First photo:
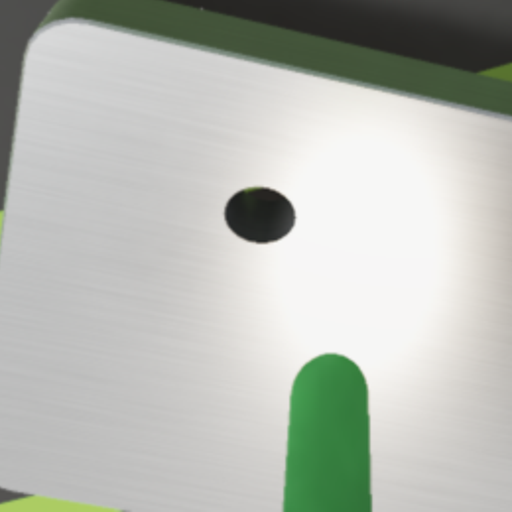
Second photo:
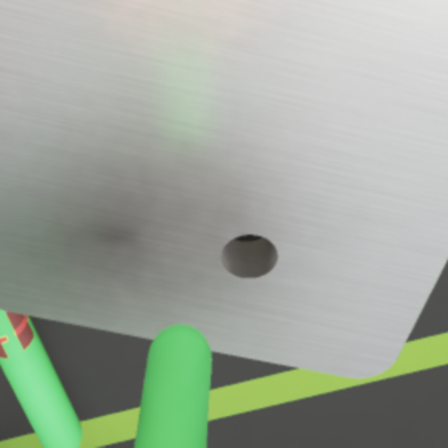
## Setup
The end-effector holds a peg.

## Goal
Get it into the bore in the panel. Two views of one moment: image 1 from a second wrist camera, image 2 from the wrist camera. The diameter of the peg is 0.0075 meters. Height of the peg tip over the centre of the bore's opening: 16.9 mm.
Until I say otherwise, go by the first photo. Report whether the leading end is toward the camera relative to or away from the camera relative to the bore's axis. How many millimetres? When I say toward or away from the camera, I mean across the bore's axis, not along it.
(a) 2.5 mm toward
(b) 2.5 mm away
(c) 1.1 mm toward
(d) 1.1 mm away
b
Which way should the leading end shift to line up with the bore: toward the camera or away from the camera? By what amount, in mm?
Toward, 2.5 mm
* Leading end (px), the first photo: [330, 363]
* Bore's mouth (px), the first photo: [260, 215]
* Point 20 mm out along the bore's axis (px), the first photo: [230, 359]
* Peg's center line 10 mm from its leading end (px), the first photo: [328, 455]
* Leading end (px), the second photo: [182, 333]
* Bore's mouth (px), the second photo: [249, 256]
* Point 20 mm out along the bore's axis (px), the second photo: [257, 378]
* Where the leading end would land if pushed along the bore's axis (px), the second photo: [186, 235]
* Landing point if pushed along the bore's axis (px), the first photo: [341, 243]
